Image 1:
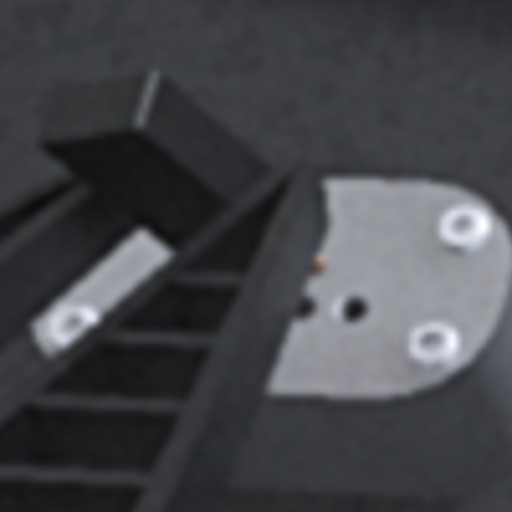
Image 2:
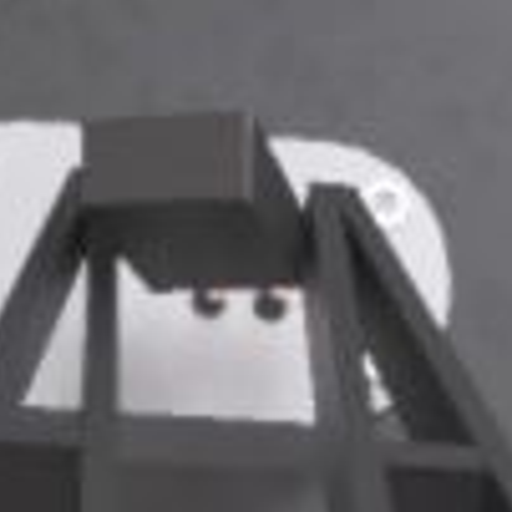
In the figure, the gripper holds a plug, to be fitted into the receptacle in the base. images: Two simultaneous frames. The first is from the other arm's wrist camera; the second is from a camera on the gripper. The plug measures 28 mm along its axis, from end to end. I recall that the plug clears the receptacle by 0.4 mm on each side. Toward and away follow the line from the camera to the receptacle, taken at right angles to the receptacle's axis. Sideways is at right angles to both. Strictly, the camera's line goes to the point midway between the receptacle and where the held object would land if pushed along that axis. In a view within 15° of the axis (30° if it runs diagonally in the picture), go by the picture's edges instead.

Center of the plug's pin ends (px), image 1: [294, 270]
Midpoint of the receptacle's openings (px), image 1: [326, 307]
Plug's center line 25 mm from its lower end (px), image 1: [121, 127]
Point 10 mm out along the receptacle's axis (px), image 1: [292, 253]
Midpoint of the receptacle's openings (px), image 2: [239, 303]
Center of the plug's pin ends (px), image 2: [251, 286]
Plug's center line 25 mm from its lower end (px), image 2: [176, 176]
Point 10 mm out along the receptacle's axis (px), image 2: [254, 268]
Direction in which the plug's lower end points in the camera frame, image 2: [0.25, 0.33, 0.91]
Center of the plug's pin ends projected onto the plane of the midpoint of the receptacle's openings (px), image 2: [238, 314]
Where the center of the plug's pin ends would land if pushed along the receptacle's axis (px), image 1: [323, 316]
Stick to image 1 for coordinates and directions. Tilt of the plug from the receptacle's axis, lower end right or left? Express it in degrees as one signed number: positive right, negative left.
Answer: 14
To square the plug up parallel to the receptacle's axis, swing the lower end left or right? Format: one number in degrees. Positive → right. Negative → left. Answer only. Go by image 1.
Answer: -14
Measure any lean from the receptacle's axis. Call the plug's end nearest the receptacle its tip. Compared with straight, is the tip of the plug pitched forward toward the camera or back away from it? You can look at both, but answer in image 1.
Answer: The tip is pitched forward toward the camera.
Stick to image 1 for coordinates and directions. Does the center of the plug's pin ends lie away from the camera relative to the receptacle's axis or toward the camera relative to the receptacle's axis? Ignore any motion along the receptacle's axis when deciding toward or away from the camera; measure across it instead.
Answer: Toward
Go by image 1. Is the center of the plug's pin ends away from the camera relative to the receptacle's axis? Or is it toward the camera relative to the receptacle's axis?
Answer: Toward
